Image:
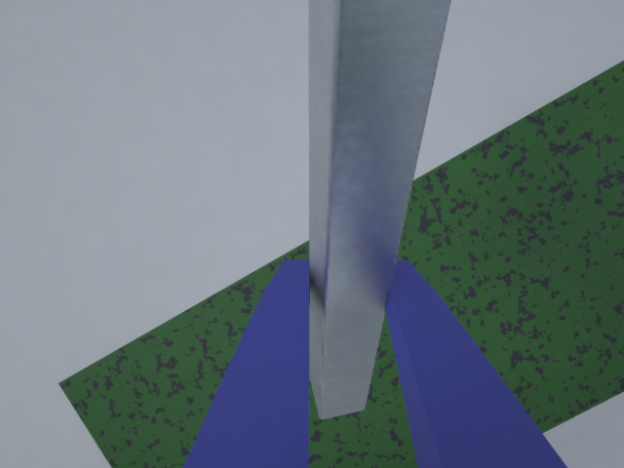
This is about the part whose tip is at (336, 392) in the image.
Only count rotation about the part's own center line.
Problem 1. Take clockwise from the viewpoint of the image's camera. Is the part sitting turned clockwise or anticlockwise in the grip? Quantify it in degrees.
13 degrees anticlockwise
